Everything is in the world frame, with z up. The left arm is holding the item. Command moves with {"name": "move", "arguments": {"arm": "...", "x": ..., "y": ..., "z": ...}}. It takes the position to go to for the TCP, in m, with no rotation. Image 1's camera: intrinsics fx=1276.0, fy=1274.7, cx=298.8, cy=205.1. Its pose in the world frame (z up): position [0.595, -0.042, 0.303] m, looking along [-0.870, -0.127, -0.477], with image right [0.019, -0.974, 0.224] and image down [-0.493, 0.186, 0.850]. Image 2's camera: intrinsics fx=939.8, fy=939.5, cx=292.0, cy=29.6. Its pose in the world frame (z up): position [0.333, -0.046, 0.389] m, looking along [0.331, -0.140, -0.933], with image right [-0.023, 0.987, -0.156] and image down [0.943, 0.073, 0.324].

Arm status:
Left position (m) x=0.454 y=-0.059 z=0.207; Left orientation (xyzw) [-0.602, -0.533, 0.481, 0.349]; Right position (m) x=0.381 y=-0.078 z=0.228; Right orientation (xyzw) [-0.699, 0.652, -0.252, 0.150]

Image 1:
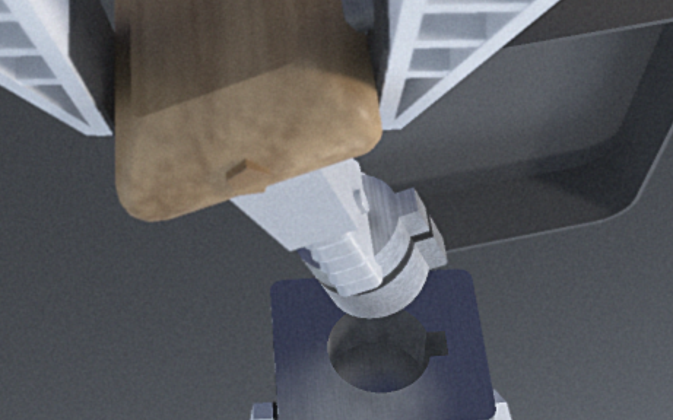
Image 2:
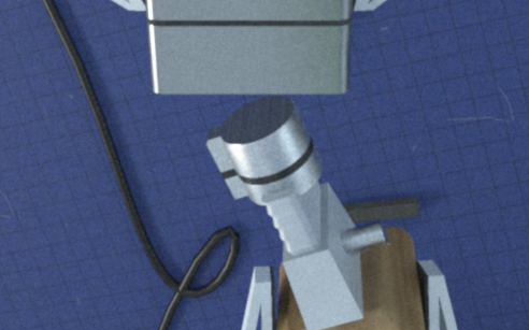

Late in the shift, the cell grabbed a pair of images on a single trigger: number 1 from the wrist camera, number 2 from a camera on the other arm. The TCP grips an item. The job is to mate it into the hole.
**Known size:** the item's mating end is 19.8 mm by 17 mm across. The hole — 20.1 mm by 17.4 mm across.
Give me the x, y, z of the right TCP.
x=0.381 y=-0.078 z=0.228

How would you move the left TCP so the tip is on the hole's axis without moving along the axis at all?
{"name": "move", "arguments": {"arm": "left", "x": 0.454, "y": -0.059, "z": 0.210}}
